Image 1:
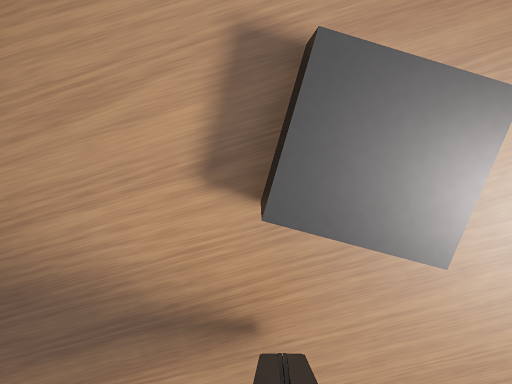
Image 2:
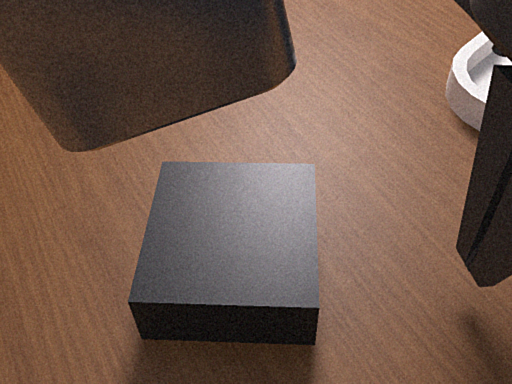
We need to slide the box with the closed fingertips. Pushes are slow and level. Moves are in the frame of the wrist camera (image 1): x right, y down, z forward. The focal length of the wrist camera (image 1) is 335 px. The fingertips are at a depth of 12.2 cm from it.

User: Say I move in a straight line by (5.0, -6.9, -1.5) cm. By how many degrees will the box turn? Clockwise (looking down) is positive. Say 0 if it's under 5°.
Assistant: -39

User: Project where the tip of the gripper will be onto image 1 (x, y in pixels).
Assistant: (443, 165)
